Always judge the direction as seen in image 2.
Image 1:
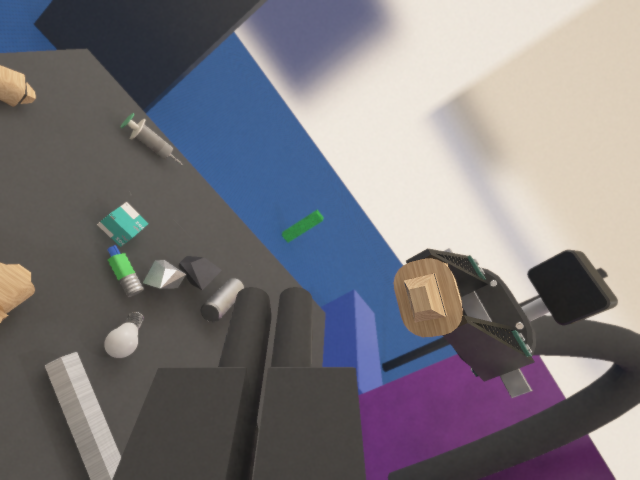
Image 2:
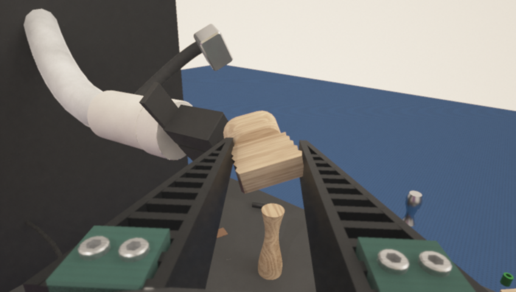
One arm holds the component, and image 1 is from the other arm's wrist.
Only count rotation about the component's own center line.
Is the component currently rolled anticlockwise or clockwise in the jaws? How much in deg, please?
anticlockwise, 14°

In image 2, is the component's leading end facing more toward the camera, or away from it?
away
